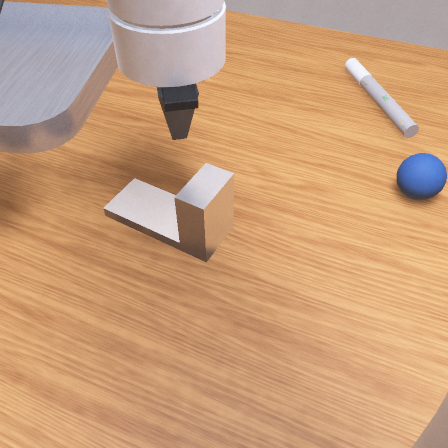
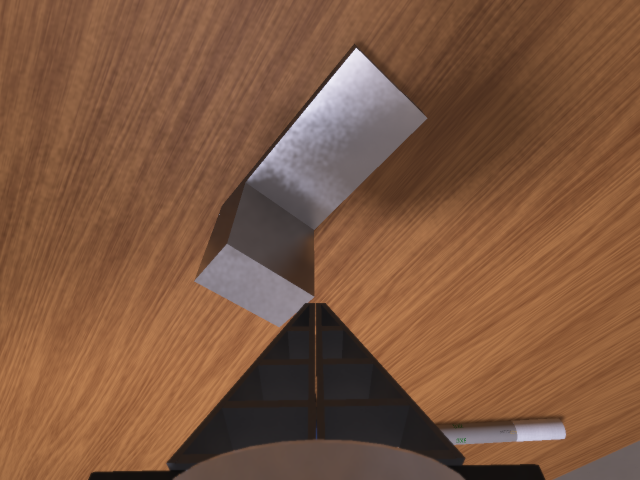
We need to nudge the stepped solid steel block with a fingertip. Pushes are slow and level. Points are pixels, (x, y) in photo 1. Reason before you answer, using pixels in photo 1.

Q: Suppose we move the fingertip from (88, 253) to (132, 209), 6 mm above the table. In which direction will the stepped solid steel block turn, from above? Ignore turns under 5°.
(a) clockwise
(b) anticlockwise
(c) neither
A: Center of mass: (188, 213)
Looking along the push, its line passes 54 mm left of the center of mass.
Pushing on the left turns it clockwise.
Answer: a
